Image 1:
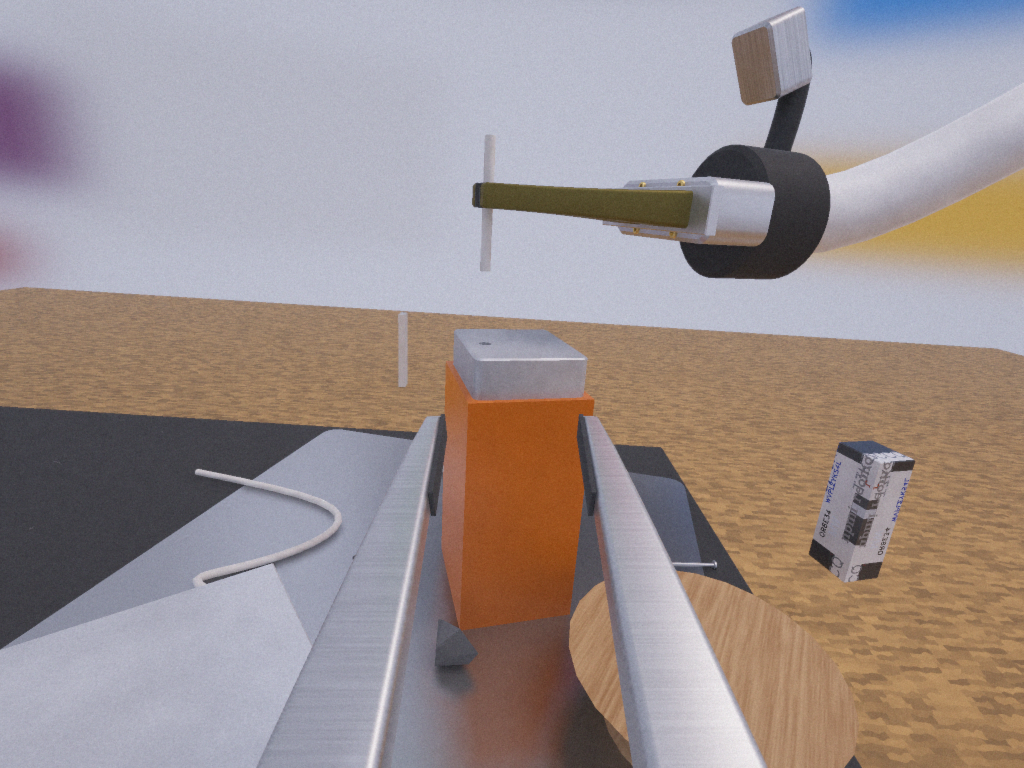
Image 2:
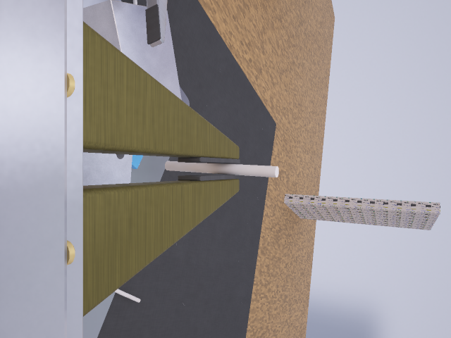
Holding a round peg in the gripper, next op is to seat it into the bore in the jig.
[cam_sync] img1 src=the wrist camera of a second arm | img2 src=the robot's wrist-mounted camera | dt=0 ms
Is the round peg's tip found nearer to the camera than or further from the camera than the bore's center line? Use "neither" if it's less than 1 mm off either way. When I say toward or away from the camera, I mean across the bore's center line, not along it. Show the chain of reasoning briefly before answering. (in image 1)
Image 1: tip at [485, 271], bore at [485, 343]
Image 2: tip at [167, 165], bore at [120, 153]
Let g be the gap along the axis, d the offset away from image 1's camera, and s the offset to the right in image 1
s ≈ -1.6 mm
In image 1 it looks 34.8 mm out along the axis: 0.97 g + 0.23 d = 34.8
In image 2 it looks 6.3 mm across the axis (down is positive): 0.94 d - 0.34 s = 6.3
Solving: g = 34.4 mm, d = 6.1 mm
Final answer: Further

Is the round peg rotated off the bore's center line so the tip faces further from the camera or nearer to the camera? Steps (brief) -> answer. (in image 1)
If it were straight, the round peg would be seen about 85° from end-on
It's seen about 86° from end-on
Its back end leans 86 - 85 = 1° further from the camera, so its tip points nearer to the camera
Final answer: Nearer
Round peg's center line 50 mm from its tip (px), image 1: [489, 159]
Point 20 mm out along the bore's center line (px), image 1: [487, 302]
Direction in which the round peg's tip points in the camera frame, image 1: [-0.05, 0.96, 0.27]
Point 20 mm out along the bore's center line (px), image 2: [147, 153]
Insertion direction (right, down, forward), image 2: [-0.89, -0.02, 0.46]
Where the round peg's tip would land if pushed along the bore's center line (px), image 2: [119, 164]
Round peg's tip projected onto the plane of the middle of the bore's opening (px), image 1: [482, 340]
